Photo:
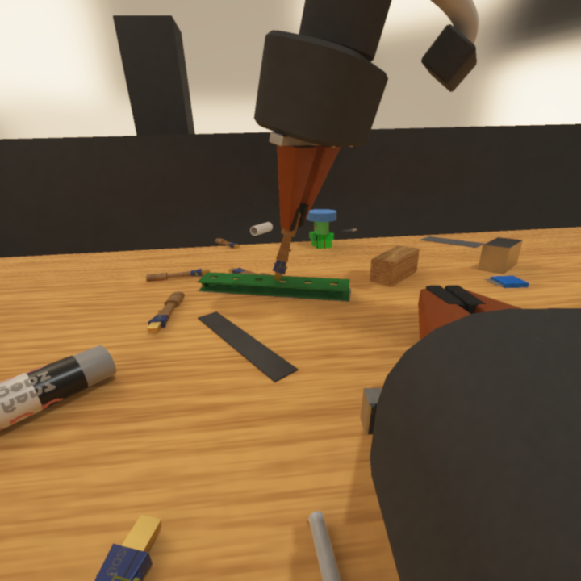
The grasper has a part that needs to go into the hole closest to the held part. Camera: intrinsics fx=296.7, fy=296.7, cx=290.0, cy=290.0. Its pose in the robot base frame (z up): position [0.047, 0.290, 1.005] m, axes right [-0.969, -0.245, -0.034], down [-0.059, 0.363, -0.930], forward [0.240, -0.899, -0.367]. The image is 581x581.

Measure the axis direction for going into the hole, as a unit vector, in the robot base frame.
[0.00, -0.15, -0.99]

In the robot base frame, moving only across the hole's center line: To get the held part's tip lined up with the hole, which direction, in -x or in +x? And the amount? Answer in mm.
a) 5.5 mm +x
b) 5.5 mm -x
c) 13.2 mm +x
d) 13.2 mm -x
b

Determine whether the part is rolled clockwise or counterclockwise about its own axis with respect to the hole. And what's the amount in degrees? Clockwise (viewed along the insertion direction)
Unclear from this view: somewhere between 46° clockwise and 15° counterclockwise. I'd look again from closer, or from another side.

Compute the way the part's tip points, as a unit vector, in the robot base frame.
[0.30, -0.15, -0.94]

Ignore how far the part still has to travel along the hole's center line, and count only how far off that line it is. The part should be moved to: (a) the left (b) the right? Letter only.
b

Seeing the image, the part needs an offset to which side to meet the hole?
The right

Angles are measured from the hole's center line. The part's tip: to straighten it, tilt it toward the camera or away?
Toward, by 6°.

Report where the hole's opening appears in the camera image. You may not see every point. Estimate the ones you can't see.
x=282, y=280

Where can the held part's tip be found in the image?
x=277, y=279

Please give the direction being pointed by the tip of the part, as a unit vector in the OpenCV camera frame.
[-0.23, 0.80, 0.55]

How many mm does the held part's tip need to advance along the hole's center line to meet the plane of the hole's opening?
1.2 mm

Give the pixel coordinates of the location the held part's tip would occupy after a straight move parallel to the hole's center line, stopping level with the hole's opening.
x=277, y=280
